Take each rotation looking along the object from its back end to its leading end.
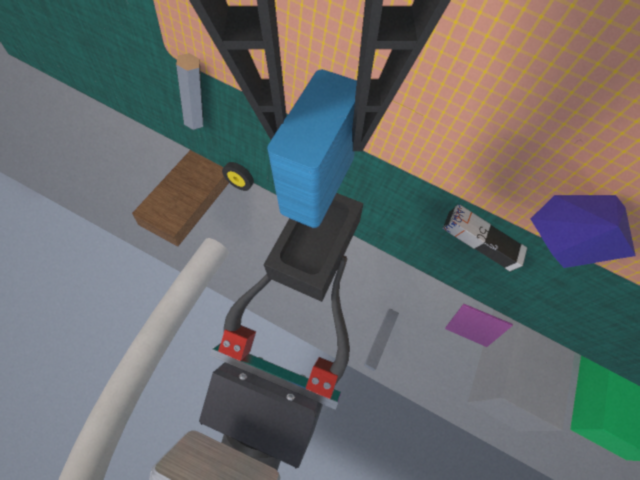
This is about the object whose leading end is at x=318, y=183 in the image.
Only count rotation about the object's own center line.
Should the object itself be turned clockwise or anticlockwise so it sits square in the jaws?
anticlockwise
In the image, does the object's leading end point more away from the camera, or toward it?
away
